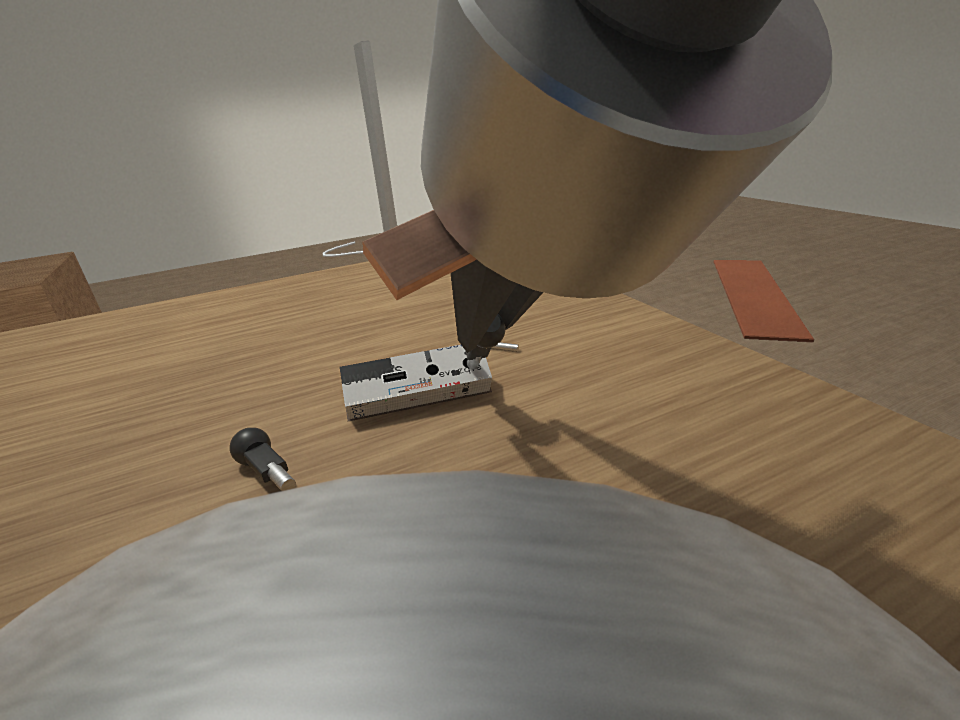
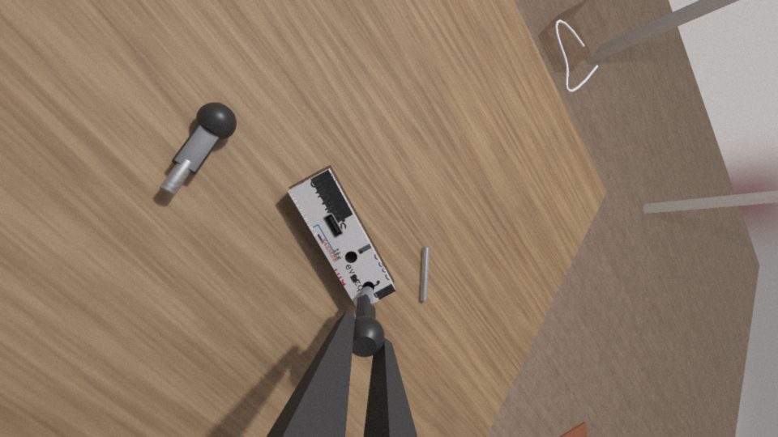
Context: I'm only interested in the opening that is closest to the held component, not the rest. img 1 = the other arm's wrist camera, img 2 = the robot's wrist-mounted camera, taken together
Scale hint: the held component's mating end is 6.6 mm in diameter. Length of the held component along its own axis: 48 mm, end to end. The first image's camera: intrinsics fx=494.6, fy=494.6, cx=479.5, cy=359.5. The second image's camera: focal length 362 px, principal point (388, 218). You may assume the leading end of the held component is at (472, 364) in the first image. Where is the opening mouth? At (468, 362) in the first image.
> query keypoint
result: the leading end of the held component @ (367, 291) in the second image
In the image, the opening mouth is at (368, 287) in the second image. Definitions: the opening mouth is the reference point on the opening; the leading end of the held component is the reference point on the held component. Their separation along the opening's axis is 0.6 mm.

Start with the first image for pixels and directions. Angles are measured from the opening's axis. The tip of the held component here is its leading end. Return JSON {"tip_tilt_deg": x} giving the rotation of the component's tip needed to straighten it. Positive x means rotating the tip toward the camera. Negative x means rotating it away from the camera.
{"tip_tilt_deg": 7}
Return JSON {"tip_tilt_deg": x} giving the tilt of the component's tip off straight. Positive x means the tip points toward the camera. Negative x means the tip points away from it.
{"tip_tilt_deg": -7}
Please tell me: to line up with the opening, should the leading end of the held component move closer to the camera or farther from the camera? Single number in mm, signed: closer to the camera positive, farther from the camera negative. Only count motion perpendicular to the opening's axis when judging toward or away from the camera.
-1
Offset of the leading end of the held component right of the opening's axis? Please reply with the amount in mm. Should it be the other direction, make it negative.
2
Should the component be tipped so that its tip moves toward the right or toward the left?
Its tip should move toward the right.
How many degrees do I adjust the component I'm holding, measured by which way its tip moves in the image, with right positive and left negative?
6°
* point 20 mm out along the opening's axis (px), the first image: (471, 342)
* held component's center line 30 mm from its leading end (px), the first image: (482, 339)
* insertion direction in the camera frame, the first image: [-0.08, 0.52, 0.85]
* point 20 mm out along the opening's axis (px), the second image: (371, 301)
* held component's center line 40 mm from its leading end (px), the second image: (364, 334)
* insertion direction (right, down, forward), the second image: [-0.13, -0.19, 0.97]
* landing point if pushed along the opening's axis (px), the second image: (367, 291)
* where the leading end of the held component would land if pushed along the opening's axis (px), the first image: (472, 364)
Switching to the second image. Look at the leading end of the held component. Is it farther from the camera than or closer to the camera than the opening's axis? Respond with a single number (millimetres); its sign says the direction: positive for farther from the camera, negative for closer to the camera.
2
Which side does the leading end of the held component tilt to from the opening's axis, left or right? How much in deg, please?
right, 7°
